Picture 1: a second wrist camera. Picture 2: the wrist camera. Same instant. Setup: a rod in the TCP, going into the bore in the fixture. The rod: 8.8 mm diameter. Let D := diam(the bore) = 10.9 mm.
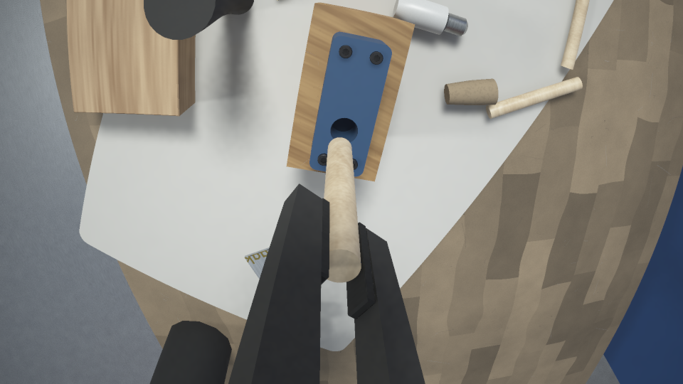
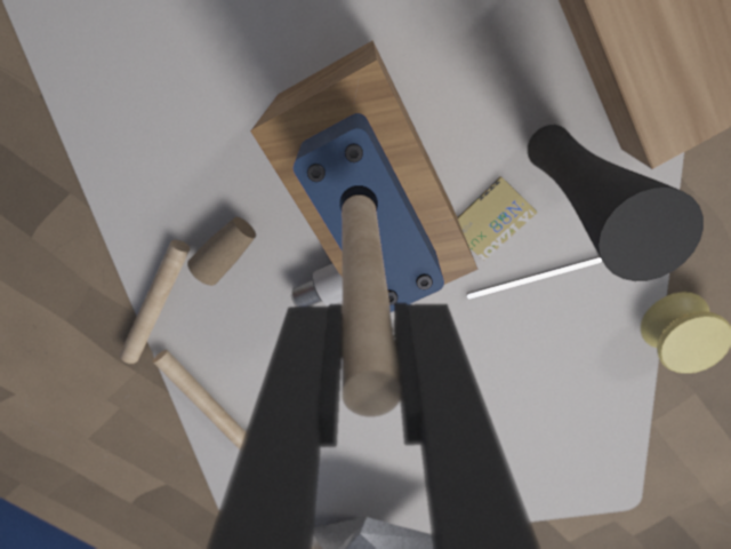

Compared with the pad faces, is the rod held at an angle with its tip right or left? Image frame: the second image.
Left
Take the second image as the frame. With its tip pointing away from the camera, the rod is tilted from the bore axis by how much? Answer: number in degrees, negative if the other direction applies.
-1
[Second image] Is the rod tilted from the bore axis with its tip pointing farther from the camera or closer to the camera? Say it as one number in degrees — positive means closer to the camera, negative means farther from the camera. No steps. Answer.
1
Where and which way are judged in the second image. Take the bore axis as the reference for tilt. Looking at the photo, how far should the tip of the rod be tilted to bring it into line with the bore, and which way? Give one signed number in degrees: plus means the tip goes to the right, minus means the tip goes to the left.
2°
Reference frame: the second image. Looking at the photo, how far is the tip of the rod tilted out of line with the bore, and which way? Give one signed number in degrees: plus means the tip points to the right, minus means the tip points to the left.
-2°
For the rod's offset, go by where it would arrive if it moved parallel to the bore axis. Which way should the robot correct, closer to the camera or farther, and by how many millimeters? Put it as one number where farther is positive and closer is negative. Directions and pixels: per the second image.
+3 mm
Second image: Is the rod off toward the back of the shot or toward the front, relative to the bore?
Toward the front
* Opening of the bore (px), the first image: (344, 131)
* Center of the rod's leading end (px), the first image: (339, 148)
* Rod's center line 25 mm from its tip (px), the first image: (339, 176)
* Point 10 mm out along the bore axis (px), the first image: (344, 139)
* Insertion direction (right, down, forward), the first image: [-0.02, -0.48, 0.88]
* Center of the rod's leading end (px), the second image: (358, 211)
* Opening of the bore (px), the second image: (358, 203)
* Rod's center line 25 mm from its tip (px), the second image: (362, 255)
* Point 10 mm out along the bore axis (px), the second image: (358, 217)
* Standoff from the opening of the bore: 13 mm
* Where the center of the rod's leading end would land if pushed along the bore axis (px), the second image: (359, 193)
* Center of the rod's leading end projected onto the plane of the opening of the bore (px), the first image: (339, 136)
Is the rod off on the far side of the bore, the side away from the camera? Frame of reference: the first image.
Yes
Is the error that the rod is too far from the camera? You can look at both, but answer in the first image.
Yes
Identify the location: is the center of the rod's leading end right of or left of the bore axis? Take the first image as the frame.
Left
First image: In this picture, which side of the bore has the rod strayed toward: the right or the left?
It has strayed toward the left.
